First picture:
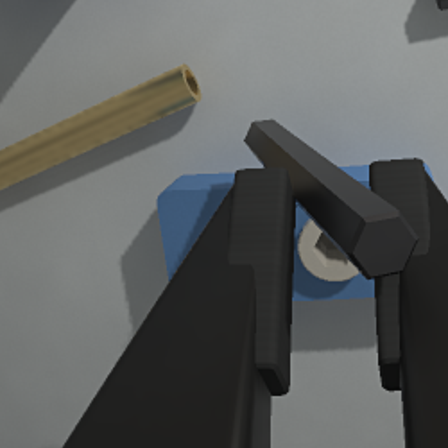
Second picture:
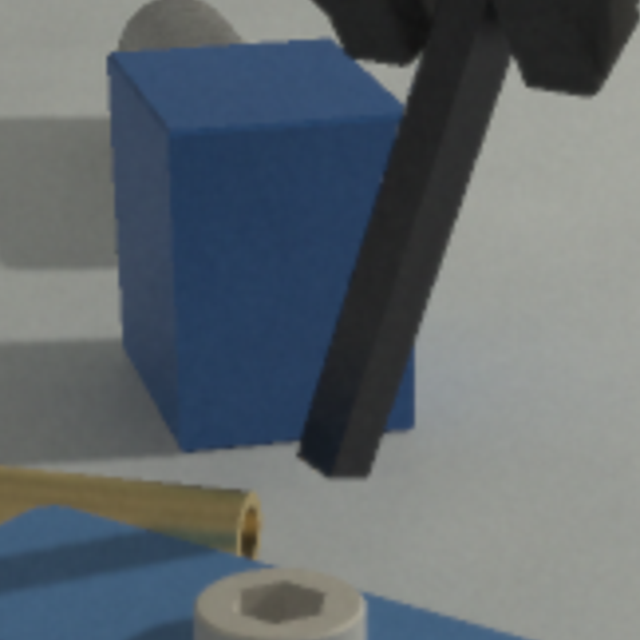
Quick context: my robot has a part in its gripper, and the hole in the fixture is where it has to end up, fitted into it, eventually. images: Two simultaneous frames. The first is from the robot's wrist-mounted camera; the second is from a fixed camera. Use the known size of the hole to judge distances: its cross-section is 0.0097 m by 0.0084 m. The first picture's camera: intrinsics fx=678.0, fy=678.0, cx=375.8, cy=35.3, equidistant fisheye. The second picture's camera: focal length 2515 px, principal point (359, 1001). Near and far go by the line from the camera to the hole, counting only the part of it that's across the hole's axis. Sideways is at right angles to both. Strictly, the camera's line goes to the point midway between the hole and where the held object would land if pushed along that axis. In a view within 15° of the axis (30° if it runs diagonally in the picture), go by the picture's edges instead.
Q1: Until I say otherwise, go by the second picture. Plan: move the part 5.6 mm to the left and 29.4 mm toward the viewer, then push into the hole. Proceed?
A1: No. Swing the part's back end 16 deg to the left and 13 deg away from the viewer, pivoting on its tip. Then make that move, and push it straight in.
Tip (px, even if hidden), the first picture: (263, 137)
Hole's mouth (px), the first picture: (334, 249)
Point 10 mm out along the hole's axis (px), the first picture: (331, 265)
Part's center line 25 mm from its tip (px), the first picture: (289, 161)
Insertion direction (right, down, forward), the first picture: [0.00, -0.05, 1.00]
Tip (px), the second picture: (333, 459)
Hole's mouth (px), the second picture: (279, 602)
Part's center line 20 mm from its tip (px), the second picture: (387, 293)
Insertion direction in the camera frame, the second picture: [0.00, 0.83, 0.56]
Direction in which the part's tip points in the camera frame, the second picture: [-0.28, 0.67, 0.69]
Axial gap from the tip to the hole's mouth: 2.5 mm
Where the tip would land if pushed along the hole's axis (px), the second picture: (333, 482)
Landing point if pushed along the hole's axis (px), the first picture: (265, 135)
